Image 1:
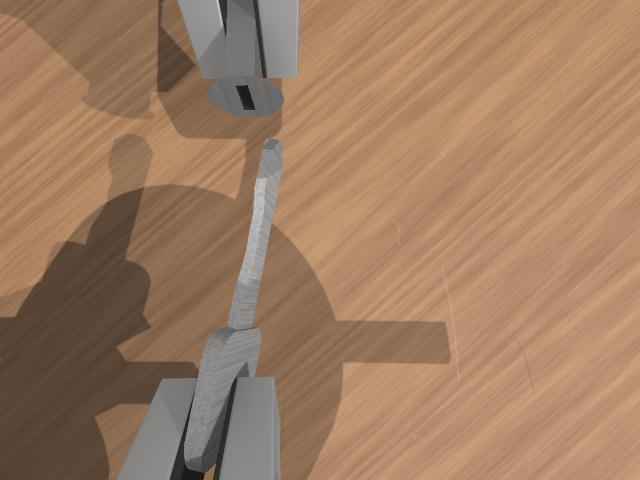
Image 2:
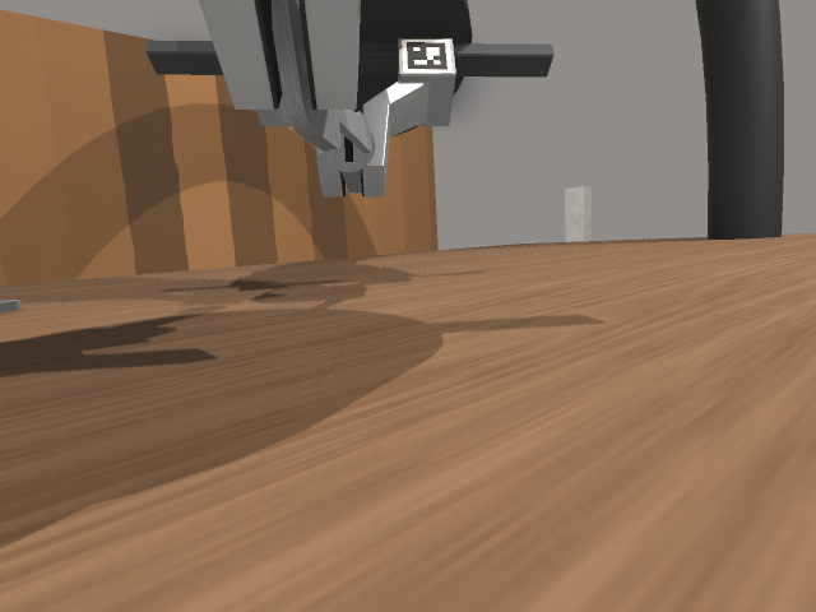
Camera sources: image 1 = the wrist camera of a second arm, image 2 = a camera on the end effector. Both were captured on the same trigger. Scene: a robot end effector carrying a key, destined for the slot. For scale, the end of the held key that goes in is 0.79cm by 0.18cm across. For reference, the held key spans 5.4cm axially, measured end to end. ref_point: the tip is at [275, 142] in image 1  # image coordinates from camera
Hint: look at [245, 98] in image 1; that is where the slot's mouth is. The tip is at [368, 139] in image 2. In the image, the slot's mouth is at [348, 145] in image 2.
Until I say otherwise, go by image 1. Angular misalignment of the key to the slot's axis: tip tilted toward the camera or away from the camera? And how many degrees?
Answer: Toward, 5°
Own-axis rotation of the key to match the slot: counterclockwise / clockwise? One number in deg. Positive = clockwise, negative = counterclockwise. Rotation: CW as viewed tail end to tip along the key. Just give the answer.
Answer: 7
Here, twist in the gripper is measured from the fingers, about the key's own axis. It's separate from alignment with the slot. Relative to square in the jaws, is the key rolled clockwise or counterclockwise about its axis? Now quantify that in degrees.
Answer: Counterclockwise, 7°
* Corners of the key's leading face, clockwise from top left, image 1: [269, 138], [279, 139], [282, 145], [272, 144]
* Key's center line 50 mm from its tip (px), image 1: [220, 426]
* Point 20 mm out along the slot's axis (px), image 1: [243, 203]
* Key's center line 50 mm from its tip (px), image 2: [296, 63]
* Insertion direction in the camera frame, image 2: [-0.05, -0.05, 1.00]
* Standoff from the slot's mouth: 8.3 mm
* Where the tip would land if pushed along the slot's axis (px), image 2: [369, 148]
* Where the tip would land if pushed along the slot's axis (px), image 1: [276, 99]
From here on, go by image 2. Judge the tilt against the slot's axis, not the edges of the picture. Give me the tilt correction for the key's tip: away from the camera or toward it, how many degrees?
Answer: Toward the camera, 2°
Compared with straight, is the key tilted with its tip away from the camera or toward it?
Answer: It's tilted with its tip away from the camera.
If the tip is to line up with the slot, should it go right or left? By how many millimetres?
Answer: Left, 5.3 mm
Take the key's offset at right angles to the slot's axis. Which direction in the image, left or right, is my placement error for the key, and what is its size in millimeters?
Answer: Right, 5.3 mm
